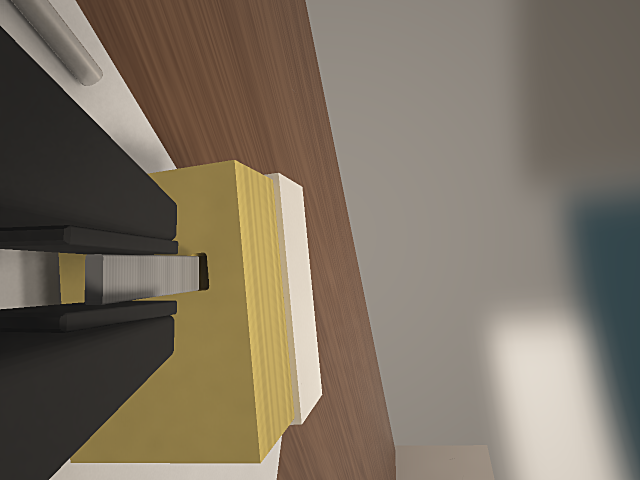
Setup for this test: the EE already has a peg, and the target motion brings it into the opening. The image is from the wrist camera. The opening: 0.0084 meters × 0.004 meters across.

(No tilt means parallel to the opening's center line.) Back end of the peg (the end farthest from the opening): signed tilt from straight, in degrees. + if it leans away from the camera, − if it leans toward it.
-2°

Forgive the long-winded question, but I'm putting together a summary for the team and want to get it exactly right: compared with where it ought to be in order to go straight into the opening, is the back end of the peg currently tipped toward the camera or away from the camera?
Toward

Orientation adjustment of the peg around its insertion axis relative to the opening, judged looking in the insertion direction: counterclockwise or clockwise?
counterclockwise
